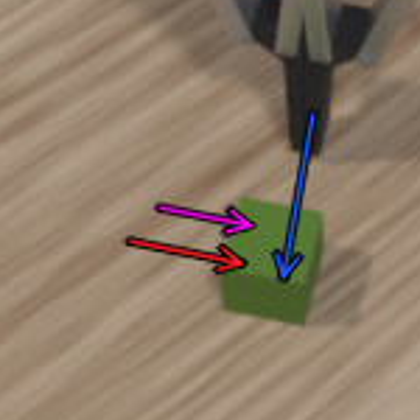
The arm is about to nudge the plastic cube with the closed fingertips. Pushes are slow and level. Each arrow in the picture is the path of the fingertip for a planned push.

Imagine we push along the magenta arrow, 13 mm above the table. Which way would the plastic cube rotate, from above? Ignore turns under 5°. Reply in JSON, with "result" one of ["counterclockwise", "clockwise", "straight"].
{"result": "clockwise"}
